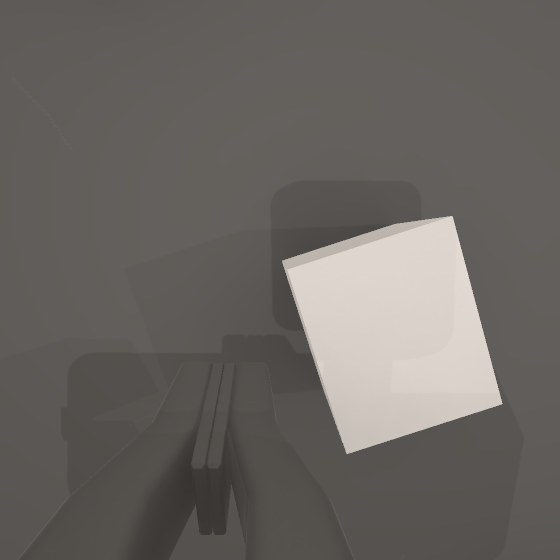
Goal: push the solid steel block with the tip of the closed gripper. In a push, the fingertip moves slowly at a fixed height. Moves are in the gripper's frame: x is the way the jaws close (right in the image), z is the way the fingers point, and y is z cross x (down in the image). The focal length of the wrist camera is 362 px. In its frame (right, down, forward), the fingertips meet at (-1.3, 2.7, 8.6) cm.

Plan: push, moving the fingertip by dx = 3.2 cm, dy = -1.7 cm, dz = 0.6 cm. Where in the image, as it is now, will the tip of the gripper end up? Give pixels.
(365, 319)

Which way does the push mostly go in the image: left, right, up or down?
right

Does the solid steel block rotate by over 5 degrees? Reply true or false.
true
